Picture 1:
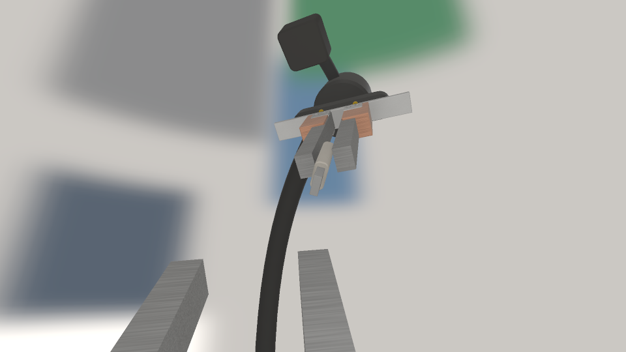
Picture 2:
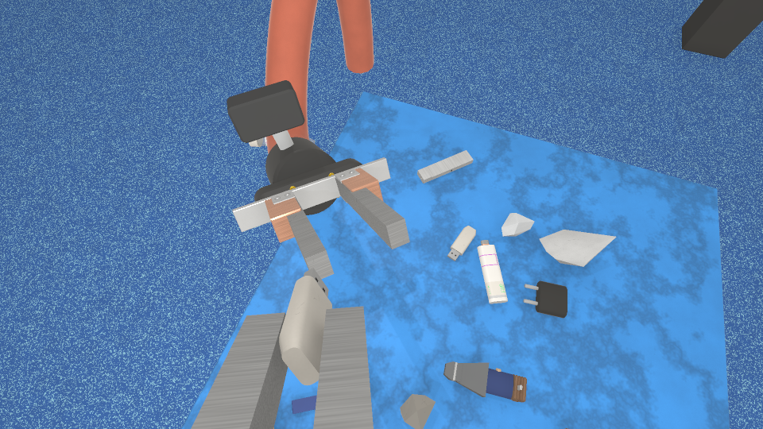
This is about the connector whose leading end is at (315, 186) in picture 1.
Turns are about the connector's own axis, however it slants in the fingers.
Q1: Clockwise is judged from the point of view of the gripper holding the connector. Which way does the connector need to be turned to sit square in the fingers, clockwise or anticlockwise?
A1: clockwise
